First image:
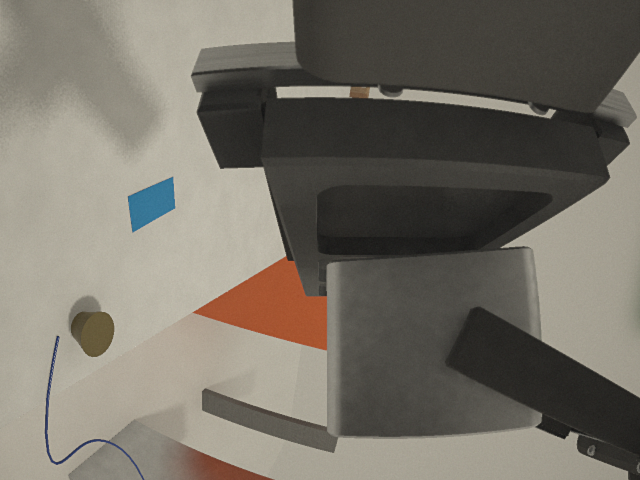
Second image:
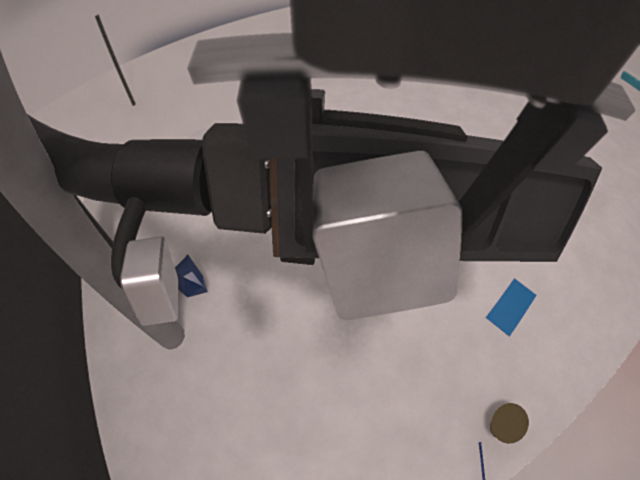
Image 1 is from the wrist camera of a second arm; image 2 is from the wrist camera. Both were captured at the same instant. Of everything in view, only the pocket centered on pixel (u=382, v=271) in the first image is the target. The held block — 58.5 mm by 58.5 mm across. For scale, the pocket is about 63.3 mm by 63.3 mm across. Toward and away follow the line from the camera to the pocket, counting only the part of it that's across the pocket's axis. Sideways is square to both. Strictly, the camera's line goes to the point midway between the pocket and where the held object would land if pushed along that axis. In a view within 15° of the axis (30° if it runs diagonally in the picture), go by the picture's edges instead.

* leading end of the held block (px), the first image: (428, 272)
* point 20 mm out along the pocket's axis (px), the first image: (384, 312)
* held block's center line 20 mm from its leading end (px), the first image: (430, 331)
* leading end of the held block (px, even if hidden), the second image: (378, 207)
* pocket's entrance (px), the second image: (460, 210)
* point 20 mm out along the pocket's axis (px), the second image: (472, 230)
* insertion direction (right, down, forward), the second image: [-0.01, -0.63, 0.78]
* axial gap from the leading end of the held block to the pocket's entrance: 10.7 mm
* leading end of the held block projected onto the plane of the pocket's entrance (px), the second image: (375, 196)
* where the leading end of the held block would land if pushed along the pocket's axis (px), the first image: (425, 242)

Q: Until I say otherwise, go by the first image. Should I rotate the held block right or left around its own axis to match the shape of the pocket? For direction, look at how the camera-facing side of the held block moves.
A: right

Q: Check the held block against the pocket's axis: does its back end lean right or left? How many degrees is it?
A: 0°

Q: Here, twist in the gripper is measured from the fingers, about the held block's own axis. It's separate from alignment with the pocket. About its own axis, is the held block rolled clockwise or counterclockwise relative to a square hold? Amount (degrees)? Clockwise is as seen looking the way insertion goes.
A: 13° counterclockwise

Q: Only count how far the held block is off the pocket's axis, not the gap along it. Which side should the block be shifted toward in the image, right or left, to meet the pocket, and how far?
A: Left, 18.3 mm

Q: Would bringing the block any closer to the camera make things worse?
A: Yes

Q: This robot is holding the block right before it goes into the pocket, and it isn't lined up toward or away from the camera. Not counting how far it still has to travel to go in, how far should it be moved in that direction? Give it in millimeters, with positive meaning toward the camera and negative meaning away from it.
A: -50.4 mm
